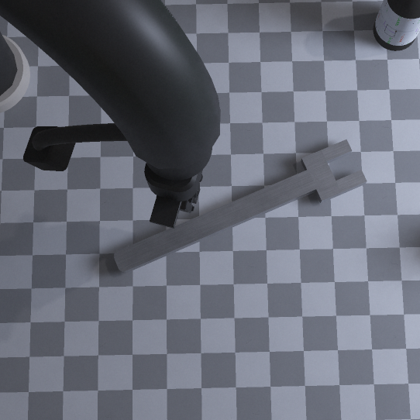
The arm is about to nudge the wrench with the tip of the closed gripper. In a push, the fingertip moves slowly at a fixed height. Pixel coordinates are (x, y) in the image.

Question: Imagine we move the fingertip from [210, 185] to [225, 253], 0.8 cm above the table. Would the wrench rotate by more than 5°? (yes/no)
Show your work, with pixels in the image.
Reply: In the image, it goes mostly down.
The center of mass is at [249, 207].
The push's line passes left of the center of mass.
Pushing down, left of the center of mass, turns it counterclockwise.
Answer: yes
